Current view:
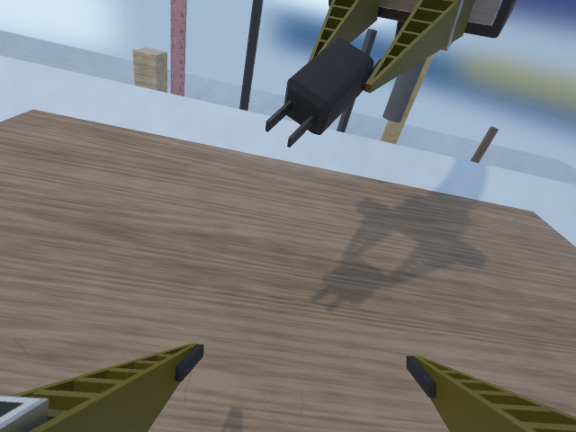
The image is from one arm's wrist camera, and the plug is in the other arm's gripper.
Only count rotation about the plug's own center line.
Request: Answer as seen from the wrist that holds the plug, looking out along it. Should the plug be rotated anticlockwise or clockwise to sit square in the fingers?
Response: clockwise
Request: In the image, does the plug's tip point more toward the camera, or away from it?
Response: toward
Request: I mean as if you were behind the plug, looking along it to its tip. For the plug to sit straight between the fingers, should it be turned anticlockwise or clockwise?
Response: clockwise
